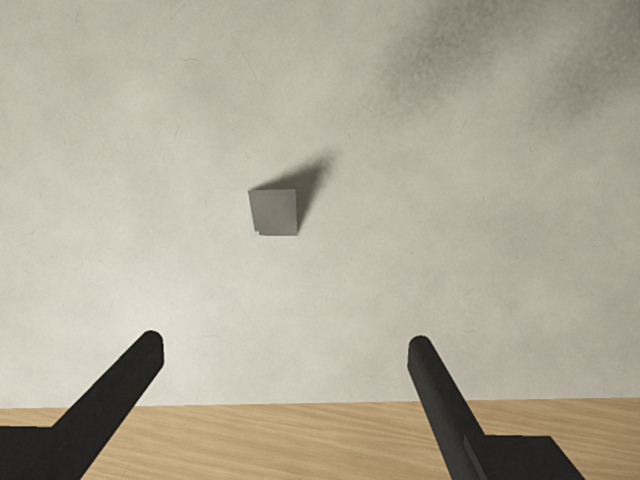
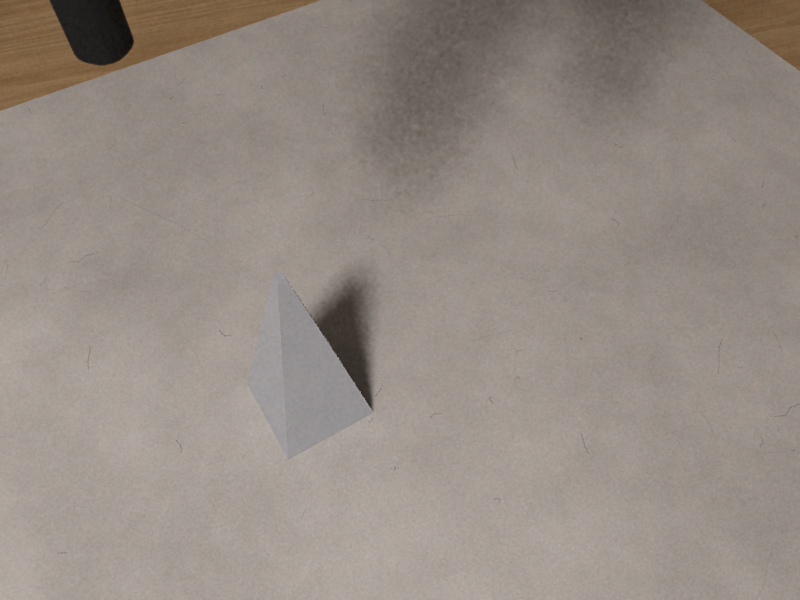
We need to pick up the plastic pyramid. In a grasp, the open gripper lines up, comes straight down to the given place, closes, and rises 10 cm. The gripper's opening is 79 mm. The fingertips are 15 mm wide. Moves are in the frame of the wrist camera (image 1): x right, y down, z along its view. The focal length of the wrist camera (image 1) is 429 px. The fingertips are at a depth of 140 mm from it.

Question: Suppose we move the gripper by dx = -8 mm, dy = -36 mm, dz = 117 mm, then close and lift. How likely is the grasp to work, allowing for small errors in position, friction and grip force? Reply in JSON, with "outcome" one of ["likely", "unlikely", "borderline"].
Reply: {"outcome": "borderline"}

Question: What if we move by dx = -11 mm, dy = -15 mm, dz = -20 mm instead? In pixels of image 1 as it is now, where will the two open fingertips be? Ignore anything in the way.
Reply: (100, 314) and (384, 319)

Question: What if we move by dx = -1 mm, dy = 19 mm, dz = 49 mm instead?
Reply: (203, 364) and (383, 368)

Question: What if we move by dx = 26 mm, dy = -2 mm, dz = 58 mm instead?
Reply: (267, 313) and (438, 316)

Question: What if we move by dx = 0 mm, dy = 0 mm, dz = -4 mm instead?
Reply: (161, 352) and (409, 357)

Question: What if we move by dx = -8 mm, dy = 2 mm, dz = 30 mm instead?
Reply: (171, 336) and (371, 339)

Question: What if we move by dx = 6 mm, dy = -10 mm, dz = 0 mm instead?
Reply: (184, 320) and (426, 324)

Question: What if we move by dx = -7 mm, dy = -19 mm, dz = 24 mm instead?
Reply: (170, 282) and (377, 286)

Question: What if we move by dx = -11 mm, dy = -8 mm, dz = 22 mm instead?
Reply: (156, 312) and (365, 316)
